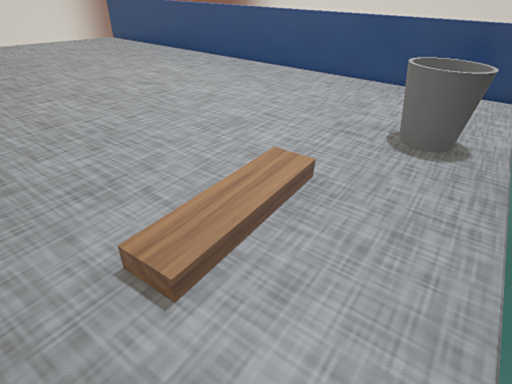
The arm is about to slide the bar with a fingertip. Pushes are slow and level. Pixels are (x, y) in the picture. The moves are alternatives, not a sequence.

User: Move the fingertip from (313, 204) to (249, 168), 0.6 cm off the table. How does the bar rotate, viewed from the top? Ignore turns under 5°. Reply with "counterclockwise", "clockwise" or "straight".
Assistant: counterclockwise

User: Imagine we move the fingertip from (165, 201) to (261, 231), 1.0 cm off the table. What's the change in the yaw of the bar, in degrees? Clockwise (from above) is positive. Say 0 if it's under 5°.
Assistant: -39

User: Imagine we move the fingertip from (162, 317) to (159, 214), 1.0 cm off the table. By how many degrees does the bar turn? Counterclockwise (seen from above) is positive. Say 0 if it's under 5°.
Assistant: -28

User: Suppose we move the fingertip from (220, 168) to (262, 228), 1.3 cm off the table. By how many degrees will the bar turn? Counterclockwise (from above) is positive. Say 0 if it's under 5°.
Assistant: -21

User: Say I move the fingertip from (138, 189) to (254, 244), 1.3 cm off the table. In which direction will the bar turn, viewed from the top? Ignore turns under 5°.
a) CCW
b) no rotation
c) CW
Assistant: a

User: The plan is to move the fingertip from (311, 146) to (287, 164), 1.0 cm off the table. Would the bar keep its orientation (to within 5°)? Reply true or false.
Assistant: true

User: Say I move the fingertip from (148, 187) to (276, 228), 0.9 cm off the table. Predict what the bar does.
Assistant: It slides, and turns counterclockwise by about 45° (seen from above).

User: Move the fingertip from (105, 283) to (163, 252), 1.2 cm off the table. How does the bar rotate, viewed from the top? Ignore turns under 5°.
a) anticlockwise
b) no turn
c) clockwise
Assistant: b

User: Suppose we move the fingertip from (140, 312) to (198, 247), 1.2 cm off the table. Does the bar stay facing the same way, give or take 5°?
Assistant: Yes
